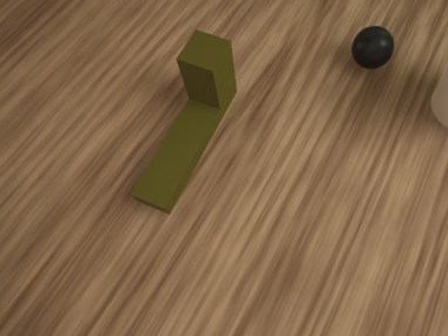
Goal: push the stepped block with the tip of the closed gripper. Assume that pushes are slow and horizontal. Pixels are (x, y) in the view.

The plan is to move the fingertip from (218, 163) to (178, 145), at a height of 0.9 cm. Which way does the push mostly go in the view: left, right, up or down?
left

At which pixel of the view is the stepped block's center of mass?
(197, 108)

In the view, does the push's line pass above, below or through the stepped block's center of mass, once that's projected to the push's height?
Below it

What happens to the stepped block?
It slides, and turns clockwise by about 25° (seen from above).
